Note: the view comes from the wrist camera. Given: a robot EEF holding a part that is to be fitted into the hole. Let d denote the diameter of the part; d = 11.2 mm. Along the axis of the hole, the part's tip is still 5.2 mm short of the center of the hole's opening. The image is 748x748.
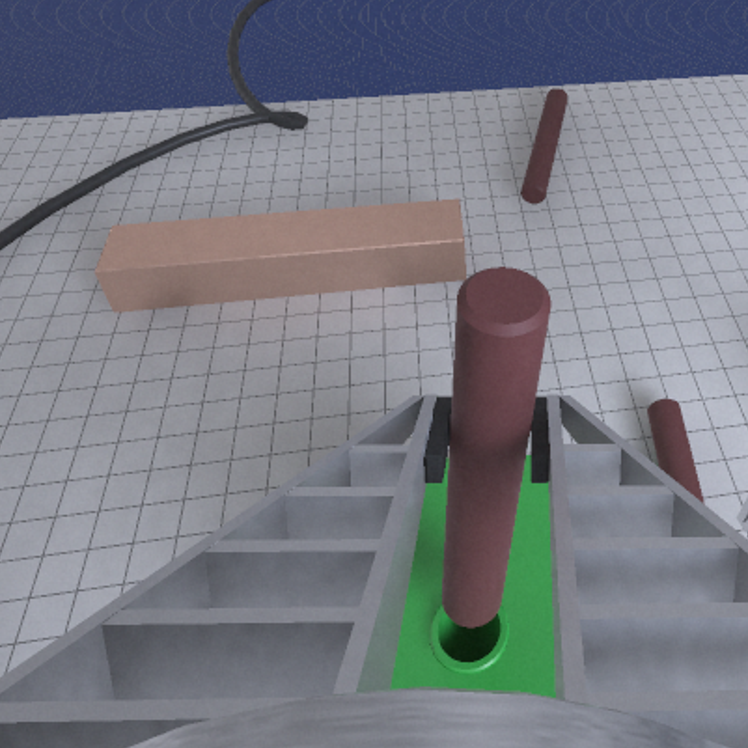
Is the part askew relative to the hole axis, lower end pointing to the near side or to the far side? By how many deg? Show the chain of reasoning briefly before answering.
If it were straight, the part would be seen about 24° from end-on
It's seen about 23° from end-on
Its tail end leans 24 - 23 = 1° to the near side, so its lower end points to the far side
=> far side, 1°

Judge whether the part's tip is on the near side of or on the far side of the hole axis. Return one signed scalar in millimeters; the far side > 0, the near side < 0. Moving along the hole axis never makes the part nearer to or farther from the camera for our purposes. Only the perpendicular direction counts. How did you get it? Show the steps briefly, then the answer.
Lower end at (471, 598), hole at (469, 629)
Gap along the axis ≈ 5.2 mm
Pushed straight in, it lands at (472, 610)
Its miss has a component of 17.9 px to the far side
Scale that way ≈ 5.4 px/mm
Offset = 17.9 / 5.4 = 3.3 mm
=> 3.3

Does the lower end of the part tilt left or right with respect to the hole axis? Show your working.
Lower end at (471, 598)
50 mm back along its center line: (488, 449)
If it were straight, that would be at (459, 445)
The difference has a component of 28.2 px right
At about 6.95 px/mm, that's 28.2 / 6.95 = 4.1 mm
Its tail end leans asin(4.1 / 50) = 5° that way, so its lower end points left
=> left

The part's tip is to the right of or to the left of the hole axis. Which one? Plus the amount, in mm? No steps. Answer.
right, 0.9 mm

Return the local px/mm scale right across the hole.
5.4

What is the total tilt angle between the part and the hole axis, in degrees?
5°
